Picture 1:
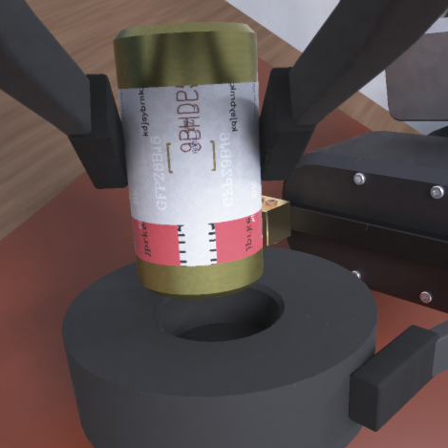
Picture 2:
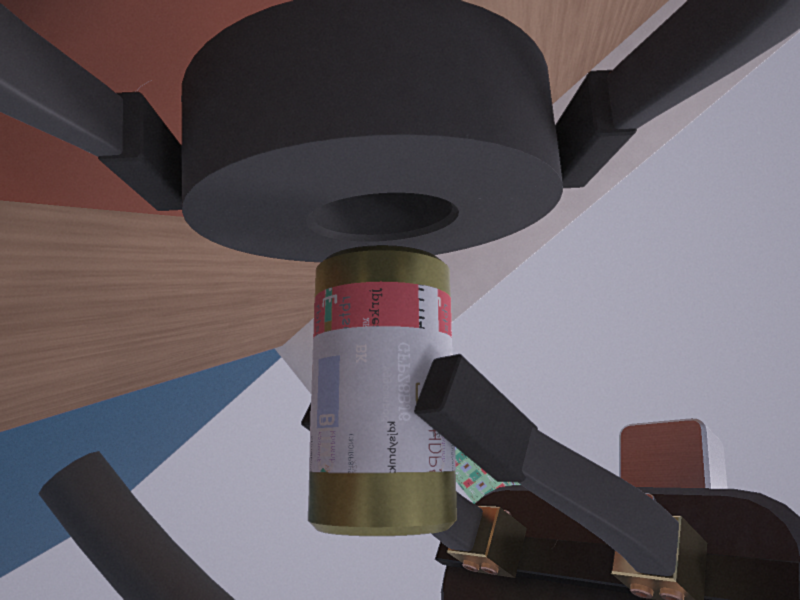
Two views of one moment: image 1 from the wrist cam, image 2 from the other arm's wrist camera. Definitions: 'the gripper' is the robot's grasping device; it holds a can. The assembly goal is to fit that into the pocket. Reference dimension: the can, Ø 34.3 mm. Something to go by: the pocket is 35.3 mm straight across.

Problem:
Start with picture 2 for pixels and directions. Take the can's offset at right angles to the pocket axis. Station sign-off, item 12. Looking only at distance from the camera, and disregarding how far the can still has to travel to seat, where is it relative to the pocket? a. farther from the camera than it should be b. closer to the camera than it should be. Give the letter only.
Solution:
a
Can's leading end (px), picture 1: (201, 279)
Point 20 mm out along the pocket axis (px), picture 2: (388, 297)
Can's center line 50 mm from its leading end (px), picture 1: (188, 88)
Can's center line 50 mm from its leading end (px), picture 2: (382, 467)
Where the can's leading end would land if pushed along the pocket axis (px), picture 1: (204, 312)
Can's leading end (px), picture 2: (383, 265)
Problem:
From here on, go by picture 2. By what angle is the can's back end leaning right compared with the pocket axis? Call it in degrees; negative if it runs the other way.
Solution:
-4
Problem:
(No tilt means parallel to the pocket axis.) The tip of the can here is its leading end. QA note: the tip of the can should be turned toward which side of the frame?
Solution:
Left
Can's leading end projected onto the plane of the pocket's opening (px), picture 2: (380, 226)
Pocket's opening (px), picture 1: (218, 306)
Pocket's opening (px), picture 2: (382, 220)
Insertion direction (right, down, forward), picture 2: [-0.07, -0.98, 0.18]
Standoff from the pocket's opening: 10.5 mm
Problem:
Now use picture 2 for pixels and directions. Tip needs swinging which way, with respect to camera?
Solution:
Toward the camera.
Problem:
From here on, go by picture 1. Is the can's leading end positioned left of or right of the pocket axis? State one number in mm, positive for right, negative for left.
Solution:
-4.2
